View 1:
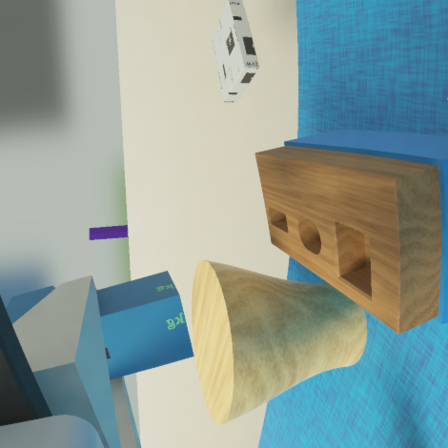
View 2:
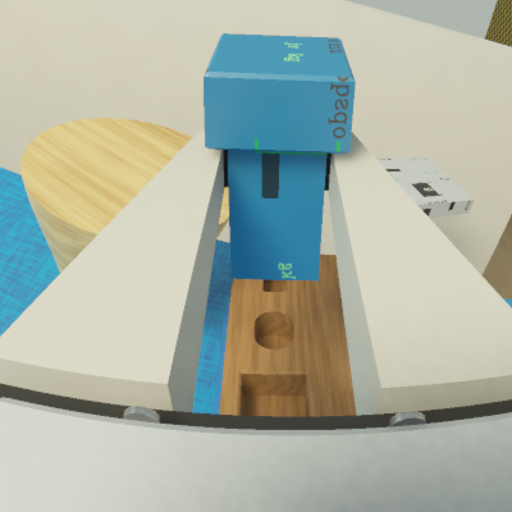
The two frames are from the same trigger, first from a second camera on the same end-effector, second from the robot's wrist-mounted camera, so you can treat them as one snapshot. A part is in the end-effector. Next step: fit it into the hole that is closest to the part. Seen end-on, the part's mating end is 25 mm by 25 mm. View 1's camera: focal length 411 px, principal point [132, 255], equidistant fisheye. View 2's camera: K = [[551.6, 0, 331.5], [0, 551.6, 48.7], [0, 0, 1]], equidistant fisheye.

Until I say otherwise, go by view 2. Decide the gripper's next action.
It's lined up and straight, so slide it straight in.
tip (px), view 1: [180, 311]
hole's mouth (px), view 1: [351, 258]
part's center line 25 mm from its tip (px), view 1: [115, 329]
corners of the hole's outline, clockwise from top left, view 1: [332, 221], [367, 236], [370, 298], [337, 276]
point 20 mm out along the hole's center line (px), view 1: [310, 272]
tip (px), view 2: [275, 253]
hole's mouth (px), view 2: [273, 397]
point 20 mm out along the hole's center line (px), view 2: [273, 365]
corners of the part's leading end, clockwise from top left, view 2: [237, 229], [313, 231], [318, 280], [231, 278]
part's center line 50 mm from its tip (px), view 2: [278, 104]
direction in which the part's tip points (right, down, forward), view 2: [-0.06, 0.96, 0.29]
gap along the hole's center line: 74 mm
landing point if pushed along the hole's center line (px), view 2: [274, 397]
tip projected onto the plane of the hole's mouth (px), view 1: [351, 258]
